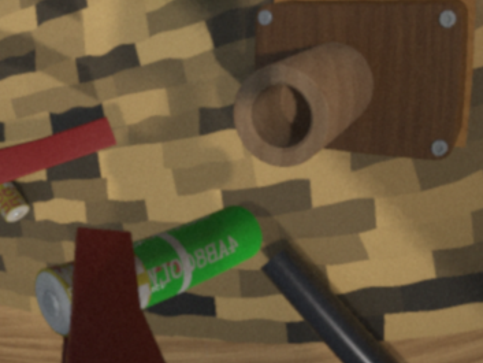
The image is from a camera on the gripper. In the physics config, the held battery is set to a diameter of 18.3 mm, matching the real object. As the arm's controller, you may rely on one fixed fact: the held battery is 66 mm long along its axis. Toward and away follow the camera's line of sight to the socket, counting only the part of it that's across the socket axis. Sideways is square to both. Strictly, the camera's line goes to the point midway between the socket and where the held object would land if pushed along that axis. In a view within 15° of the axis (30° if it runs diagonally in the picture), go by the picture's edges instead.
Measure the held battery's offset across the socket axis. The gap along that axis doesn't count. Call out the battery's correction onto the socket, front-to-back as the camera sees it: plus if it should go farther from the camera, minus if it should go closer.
-27 mm
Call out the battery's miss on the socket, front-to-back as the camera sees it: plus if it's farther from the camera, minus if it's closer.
+27 mm
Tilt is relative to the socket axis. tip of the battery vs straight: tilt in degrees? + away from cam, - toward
-7°
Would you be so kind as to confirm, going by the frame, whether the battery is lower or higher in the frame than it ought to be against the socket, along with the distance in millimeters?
Lower, 23 mm
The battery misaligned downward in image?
Yes
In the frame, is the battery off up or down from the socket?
down
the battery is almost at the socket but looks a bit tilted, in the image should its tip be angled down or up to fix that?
its tip should be angled up.
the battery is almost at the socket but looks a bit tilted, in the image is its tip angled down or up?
its tip is angled down.
